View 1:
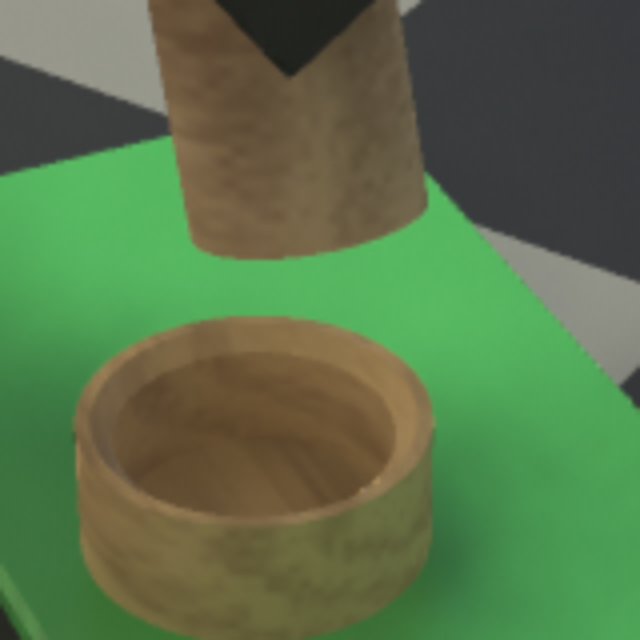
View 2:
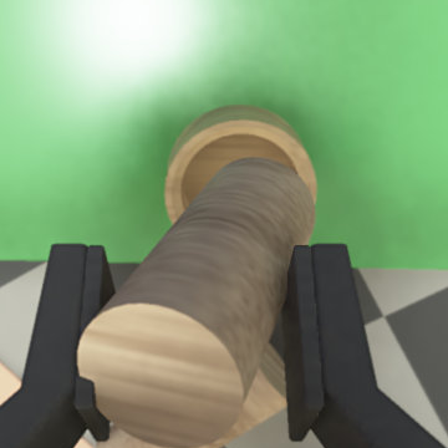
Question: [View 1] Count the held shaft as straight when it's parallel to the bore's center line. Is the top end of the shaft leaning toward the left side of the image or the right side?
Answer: Left side

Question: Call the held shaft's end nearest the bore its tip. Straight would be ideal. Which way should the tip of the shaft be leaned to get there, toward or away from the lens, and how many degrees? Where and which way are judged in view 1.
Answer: Away from the lens, 15.5°

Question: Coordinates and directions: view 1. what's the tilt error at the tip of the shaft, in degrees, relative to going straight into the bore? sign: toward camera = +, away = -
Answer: +15.5°

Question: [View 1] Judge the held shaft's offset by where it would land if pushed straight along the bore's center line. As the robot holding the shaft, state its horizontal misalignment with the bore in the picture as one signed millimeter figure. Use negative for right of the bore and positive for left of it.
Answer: -5.2 mm

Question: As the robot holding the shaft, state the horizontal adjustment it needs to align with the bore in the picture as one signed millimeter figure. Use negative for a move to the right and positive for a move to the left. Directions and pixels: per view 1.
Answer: +5.2 mm
